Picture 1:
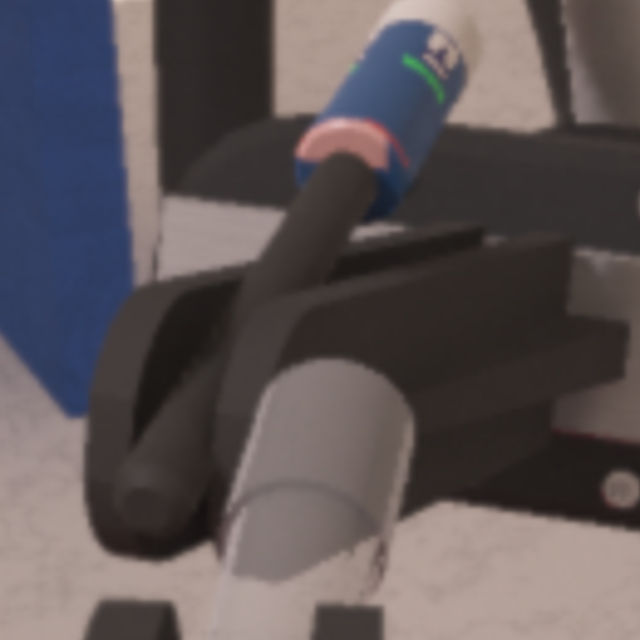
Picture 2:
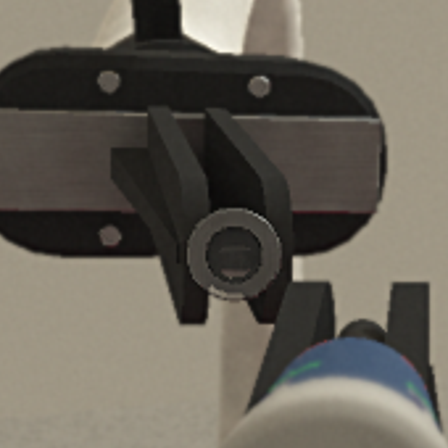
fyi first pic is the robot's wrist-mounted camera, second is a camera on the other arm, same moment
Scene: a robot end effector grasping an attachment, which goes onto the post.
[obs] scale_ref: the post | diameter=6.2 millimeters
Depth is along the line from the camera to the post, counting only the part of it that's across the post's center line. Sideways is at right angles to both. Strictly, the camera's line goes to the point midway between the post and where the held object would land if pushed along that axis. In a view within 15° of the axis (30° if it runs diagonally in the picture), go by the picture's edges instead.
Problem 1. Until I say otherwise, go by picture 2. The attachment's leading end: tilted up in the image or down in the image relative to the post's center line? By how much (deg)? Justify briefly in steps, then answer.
Leading end at (234, 254)
50 mm back along its center line: (235, 260)
If it were straight, that would be at (271, 252)
The difference has a component of 8.1 px down in the image
At about 6.39 px/mm, that's 8.1 / 6.39 = 1.3 mm
Its tail end leans asin(1.3 / 50) = 1° that way, so its leading end points up in the image
Answer: 1° up
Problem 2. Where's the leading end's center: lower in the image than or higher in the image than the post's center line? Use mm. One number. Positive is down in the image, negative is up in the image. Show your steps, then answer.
Leading end at (234, 254), post at (362, 345)
Gap along the axis ≈ 2.1 mm
Pushed straight on, it lands at (232, 254)
Its miss has a component of 90.4 px up in the image
Scale that way ≈ 8.59 px/mm
Offset = 90.4 / 8.59 = 10.5 mm
Answer: -10.5
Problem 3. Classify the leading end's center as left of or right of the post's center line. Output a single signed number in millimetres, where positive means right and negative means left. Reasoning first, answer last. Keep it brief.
Leading end at (234, 254), post at (362, 345)
Gap along the axis ≈ 2.1 mm
Pushed straight on, it lands at (232, 254)
Its miss has a component of 130.1 px left
Scale that way ≈ 8.64 px/mm
Offset = 130.1 / 8.64 = 15.1 mm
Answer: -15.1
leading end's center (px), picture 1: (336, 426)
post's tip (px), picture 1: (146, 508)
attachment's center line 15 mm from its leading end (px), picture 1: (304, 545)
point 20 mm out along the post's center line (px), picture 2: (364, 333)
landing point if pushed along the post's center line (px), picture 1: (343, 411)
